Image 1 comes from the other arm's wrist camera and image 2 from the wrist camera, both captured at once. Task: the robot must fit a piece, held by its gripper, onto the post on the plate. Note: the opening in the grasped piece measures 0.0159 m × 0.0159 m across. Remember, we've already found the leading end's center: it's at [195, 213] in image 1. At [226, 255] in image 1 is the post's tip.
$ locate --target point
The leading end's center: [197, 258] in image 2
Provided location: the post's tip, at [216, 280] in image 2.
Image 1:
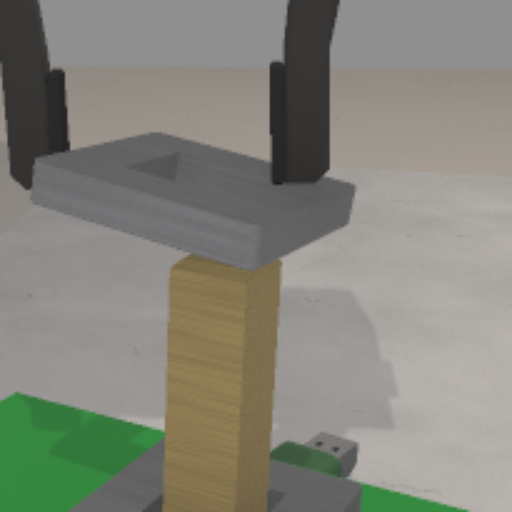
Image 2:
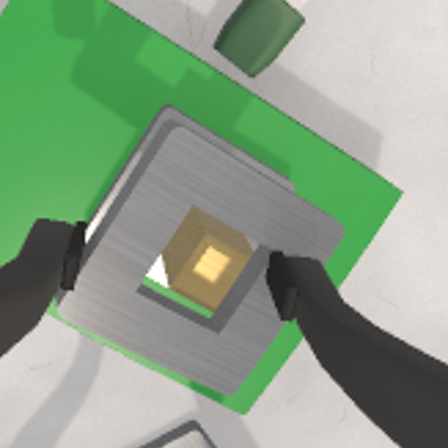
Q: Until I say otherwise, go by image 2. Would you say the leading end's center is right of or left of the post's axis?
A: Left

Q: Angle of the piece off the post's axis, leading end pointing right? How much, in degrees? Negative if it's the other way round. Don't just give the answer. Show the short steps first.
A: Leading end at [197, 258]
10 mm back along its center line: [213, 283]
If it were straight, that would be at [205, 282]
The difference has a component of 7.4 px right
At about 6.81 px/mm, that's 7.4 / 6.81 = 1.1 mm
Its back end leans asin(1.1 / 10) = 6° that way, so its leading end points left
So: -6

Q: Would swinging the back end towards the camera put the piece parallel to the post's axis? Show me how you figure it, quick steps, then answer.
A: If it were straight, the piece would be seen about 22° from end-on
It's seen about 26° from end-on
Its back end leans 26 - 22 = 4° away from the camera, so its leading end points towards the camera
So: Yes

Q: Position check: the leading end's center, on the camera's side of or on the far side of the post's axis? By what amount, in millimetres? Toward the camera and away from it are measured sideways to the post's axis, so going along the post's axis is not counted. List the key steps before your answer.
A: Image 2: leading end at [197, 258], post at [216, 280]
Image 1: leading end at [195, 213], post at [226, 255]
Let g be the gap along the axis, d the offset away from image 2's camera, and s the offset to the right in image 2
s ≈ -1.7 mm
In image 2 it looks -4.4 mm out along the axis: 0.41 g + 0.91 d + 0.01 s = -4.4
In image 1 it looks 5.7 mm out along the axis: 0.96 g - 0.26 d + 0.13 s = 5.7
Solving: g = 4.3 mm, d = -6.8 mm
So: Camera's side, 6.8 mm

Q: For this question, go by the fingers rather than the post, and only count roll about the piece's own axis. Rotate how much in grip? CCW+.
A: +24°

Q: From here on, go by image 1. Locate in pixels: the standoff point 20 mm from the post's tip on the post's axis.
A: [233, 108]

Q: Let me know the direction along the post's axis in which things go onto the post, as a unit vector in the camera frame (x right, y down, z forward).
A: [-0.02, 0.94, 0.33]

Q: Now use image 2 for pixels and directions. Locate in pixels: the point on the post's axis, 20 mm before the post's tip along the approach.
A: [237, 332]

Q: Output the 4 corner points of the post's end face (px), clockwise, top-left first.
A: [209, 246], [252, 271], [223, 313], [180, 289]

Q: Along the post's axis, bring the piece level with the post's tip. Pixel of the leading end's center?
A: [193, 248]

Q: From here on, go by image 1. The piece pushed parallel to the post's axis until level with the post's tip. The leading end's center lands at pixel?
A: [194, 243]
